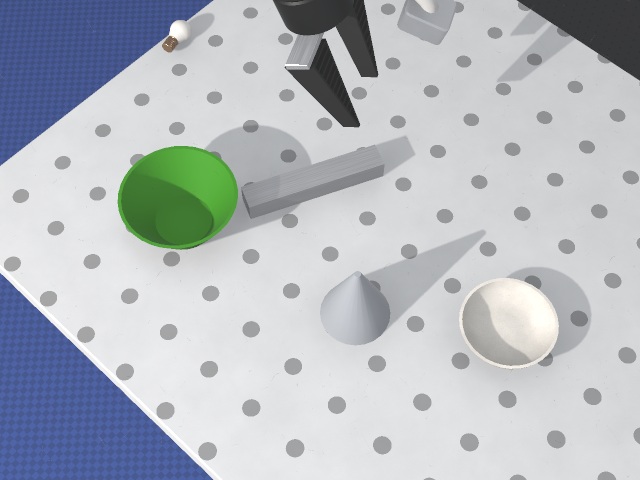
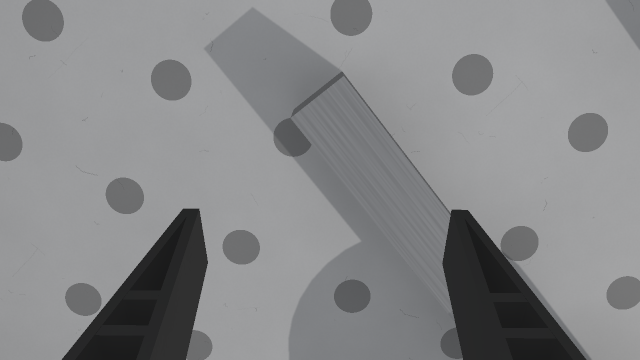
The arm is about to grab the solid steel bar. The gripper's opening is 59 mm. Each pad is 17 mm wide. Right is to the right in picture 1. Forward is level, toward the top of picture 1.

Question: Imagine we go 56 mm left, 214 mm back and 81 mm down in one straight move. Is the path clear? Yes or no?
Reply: Yes
